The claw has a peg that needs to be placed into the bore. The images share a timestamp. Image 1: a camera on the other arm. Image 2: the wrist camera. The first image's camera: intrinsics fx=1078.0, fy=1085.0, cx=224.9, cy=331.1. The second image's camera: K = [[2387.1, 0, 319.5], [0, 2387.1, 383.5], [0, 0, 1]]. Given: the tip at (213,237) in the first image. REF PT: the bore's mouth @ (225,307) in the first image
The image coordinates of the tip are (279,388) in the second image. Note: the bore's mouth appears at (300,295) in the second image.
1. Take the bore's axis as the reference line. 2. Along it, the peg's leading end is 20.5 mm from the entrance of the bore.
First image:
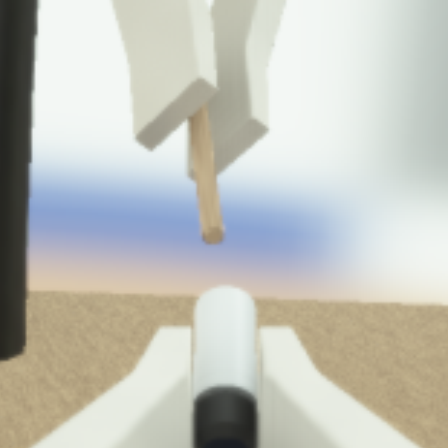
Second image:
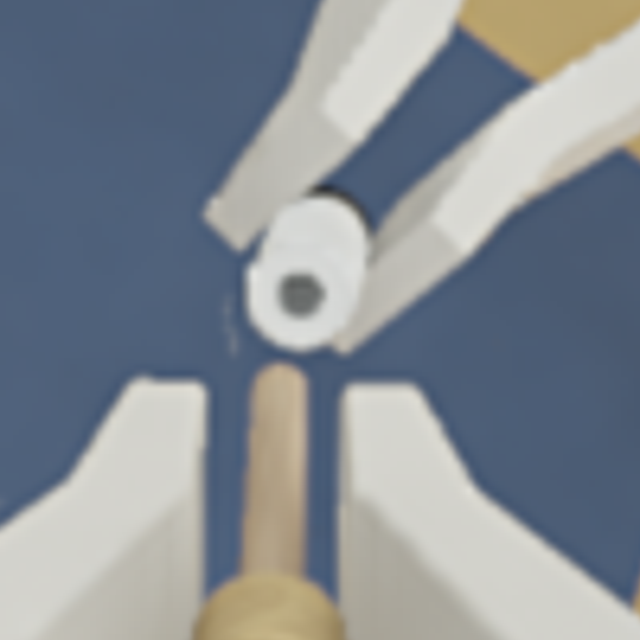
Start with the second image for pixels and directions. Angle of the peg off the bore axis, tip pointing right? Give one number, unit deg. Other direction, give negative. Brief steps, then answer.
Tip at (279,388)
30 mm back along its center line: (274,522)
If it were straight, that would be at (242,499)
The difference has a component of 31.4 px right
At about 14.84 px/mm, that's 31.4 / 14.84 = 2.1 mm
Its rear end leans asin(2.1 / 30) = 4° that way, so its tip points left
So: -4

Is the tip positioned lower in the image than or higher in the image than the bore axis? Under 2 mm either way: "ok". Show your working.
Tip at (279,388), bore at (300,295)
Gap along the axis ≈ 20.5 mm
Pushed straight in, it lands at (299,330)
Its miss has a component of 34.9 px toward the bottom of the picture
Scale that way ≈ 11.18 px/mm
Offset = 34.9 / 11.18 = 3.1 mm
So: lower

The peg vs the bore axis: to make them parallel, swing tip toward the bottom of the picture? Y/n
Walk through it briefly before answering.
Tip at (279,388)
30 mm back along its center line: (274,522)
If it were straight, that would be at (242,499)
The difference has a component of 23.2 px toward the bottom of the picture
At about 14.24 px/mm, that's 23.2 / 14.24 = 1.6 mm
Its rear end leans asin(1.6 / 30) = 3° that way, so its tip points toward the top of the picture
So: yes
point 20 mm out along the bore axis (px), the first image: (225,229)
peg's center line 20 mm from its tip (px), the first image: (204,170)
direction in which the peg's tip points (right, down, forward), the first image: [0.09, 0.70, -0.71]
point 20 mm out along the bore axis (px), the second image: (281,348)
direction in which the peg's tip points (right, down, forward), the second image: [0.00, -0.30, 0.95]
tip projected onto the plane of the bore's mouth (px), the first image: (212,317)
